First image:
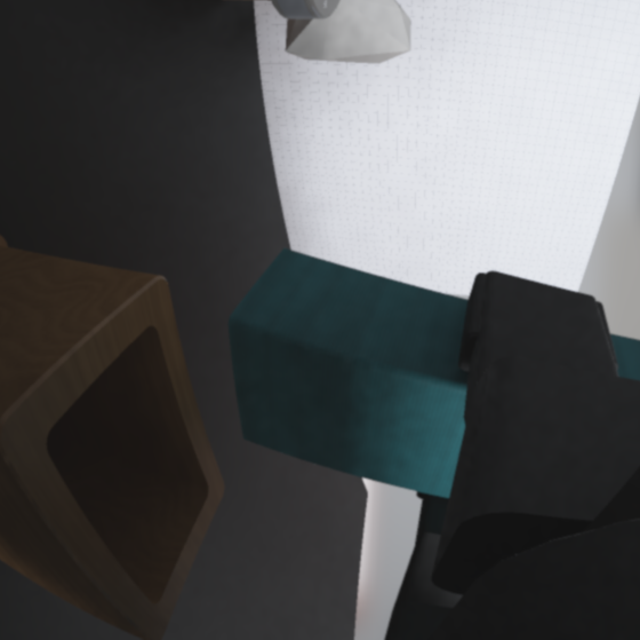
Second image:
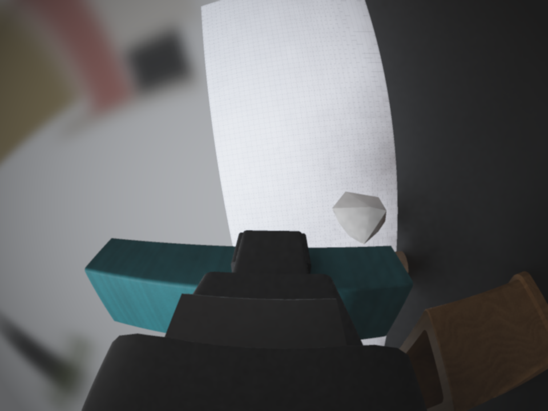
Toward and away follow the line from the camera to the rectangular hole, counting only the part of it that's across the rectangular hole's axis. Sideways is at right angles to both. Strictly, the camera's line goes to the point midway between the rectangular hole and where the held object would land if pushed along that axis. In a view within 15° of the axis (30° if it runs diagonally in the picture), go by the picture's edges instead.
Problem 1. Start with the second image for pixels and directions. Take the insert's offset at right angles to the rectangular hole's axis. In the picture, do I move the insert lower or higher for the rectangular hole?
Move it lower in the picture.
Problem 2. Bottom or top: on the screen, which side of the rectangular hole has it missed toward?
top
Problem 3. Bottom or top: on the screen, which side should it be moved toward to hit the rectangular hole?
bottom
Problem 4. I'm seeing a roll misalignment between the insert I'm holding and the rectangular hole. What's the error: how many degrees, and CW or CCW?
8° CCW
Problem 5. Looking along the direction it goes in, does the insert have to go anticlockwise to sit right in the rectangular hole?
No
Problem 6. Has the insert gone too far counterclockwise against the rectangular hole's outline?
Yes
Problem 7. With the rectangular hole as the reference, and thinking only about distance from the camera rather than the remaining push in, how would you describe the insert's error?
Further from the camera than the target
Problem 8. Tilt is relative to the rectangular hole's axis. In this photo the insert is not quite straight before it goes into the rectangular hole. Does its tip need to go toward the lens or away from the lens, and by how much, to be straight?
Toward the lens, 10°
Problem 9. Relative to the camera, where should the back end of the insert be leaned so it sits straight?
Away from the camera
